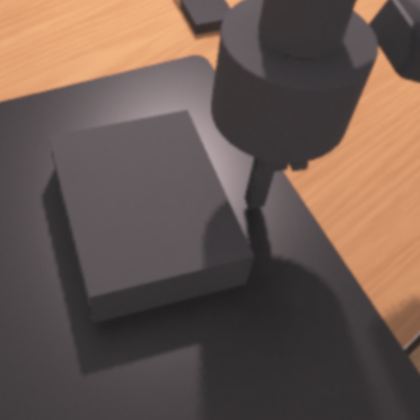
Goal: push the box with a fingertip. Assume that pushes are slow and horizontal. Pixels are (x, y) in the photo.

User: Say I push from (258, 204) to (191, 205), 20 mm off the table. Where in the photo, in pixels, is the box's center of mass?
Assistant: (144, 207)

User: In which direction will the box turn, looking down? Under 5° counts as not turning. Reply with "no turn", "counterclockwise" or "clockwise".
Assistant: no turn
